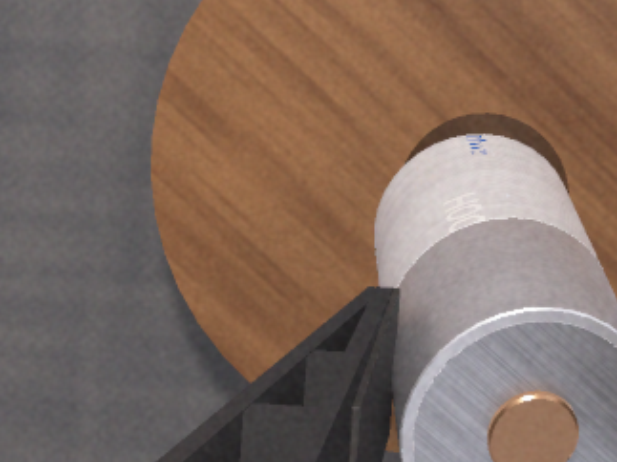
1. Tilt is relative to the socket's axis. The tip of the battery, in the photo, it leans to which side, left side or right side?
left

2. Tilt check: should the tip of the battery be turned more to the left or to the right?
right

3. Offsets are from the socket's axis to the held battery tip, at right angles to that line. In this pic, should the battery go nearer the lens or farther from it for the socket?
Farther

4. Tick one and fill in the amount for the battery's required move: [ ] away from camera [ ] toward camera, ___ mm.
Away from camera, 6 mm

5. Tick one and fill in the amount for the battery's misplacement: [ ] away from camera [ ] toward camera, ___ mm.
Toward camera, 6 mm

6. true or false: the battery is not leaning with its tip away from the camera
true

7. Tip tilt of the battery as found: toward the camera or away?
As found, the tip is tilted 5° toward the camera.

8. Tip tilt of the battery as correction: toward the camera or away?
As correction, the tip should be tilted 5° away from the camera.
